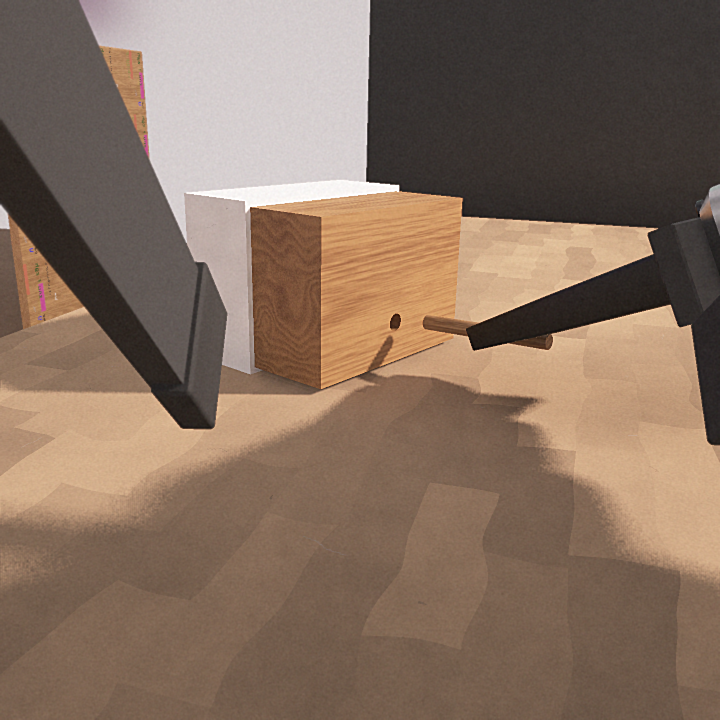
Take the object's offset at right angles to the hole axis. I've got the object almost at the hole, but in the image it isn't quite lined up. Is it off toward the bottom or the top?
top
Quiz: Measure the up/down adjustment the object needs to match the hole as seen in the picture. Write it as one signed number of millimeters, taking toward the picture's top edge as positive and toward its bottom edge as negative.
-2.6 mm
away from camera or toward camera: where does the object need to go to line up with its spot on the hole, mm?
toward camera, 4.5 mm
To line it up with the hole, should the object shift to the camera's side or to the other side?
the camera's side
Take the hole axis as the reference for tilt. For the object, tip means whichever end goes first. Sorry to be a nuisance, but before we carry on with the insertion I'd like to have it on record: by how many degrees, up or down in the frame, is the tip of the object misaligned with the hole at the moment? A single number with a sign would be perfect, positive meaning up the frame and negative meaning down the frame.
-3°
